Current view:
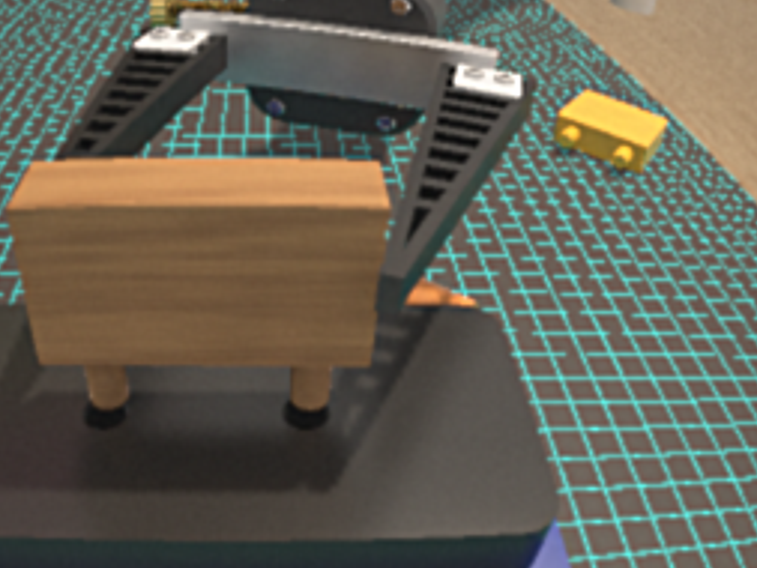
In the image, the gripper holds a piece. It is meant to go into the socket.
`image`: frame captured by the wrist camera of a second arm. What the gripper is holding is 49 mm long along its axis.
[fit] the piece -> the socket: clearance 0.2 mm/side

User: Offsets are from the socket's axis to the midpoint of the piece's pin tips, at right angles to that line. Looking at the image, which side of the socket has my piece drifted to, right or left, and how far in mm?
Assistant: Right, 1 mm
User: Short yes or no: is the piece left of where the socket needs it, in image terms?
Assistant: No
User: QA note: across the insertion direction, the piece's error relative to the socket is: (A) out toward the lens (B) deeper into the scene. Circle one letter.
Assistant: B
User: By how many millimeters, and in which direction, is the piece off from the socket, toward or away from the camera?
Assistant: 3 mm away from the camera
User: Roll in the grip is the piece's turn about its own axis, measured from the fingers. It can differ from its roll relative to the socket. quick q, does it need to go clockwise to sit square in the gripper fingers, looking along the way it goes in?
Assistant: yes
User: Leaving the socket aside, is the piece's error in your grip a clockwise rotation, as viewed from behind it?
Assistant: No
